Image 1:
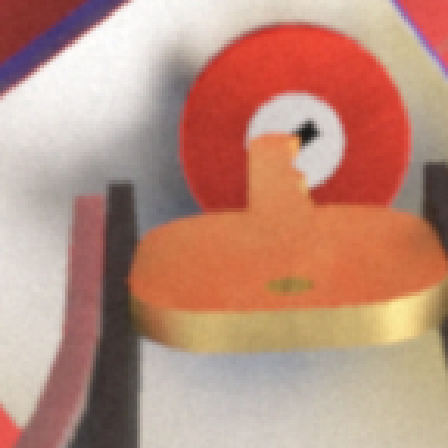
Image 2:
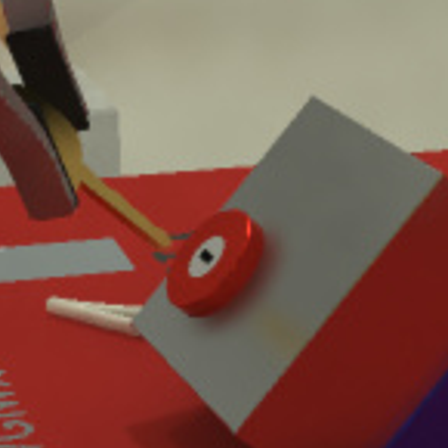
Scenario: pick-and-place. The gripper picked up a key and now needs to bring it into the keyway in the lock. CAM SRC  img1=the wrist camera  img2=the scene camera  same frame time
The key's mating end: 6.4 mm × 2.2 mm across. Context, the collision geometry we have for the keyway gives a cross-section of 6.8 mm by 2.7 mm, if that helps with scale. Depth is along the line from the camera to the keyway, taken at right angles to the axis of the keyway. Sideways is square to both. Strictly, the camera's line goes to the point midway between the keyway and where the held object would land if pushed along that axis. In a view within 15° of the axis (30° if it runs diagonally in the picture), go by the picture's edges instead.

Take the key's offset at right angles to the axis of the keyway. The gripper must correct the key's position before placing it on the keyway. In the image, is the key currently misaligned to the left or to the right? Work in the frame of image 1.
To the left
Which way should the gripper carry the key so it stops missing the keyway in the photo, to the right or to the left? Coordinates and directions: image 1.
It should carry it to the right.
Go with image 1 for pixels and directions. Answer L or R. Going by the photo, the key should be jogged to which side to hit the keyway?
R
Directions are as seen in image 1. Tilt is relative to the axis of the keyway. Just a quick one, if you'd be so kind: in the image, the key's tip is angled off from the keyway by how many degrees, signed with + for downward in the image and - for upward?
-2°
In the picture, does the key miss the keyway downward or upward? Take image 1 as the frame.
It misses upward in the picture.
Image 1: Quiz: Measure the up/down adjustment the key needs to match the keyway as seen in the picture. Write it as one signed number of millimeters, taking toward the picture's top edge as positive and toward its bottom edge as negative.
-2 mm
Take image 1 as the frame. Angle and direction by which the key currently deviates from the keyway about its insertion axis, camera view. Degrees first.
33° clockwise
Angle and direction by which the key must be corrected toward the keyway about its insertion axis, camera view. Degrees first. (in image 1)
33° counterclockwise
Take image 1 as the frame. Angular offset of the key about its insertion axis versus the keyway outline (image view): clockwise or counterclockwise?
clockwise
